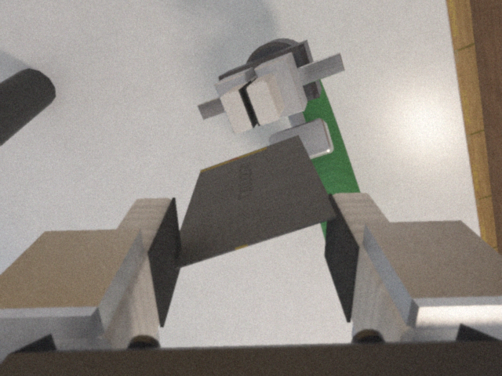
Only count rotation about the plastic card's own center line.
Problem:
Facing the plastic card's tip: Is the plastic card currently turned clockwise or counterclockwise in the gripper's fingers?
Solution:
Clockwise
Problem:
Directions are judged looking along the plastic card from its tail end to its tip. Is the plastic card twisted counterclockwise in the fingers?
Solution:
Yes
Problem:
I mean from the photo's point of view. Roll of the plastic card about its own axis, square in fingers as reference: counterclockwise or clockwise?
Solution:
Counterclockwise
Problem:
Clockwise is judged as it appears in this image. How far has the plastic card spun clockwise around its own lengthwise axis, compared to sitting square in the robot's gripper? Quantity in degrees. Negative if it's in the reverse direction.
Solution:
-19
